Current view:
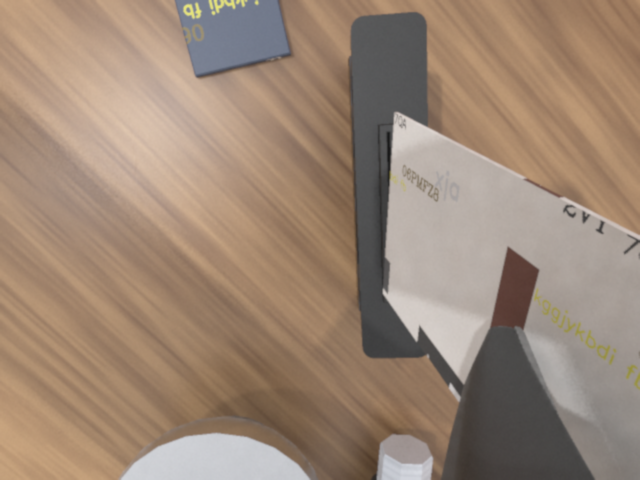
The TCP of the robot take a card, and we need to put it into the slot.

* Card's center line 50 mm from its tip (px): [502, 325]
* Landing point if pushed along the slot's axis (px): [383, 204]
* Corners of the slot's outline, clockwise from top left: [386, 135], [390, 134], [394, 293], [390, 293]

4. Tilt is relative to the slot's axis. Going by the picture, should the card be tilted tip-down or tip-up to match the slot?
tip-down

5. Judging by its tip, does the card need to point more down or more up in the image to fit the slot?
down
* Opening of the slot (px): [390, 216]

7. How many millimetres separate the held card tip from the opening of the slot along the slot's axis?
Hard to tell when looking along the axis: about 15 to 30 mm. A look from the side would settle it.
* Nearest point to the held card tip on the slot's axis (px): [397, 226]

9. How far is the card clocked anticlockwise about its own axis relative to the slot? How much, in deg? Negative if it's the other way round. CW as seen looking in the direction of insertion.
-0.1

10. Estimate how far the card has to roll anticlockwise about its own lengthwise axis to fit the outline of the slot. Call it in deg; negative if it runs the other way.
+0.1
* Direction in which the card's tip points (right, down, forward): [-0.27, -0.46, 0.85]

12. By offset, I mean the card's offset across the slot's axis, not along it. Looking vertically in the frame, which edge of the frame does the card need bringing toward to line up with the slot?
The bottom edge
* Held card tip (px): [389, 212]
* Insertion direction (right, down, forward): [0.07, -0.17, 0.98]

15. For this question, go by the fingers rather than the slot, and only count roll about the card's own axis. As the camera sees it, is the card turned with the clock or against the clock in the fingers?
against

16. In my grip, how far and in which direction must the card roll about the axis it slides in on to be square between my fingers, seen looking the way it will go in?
5.4° clockwise
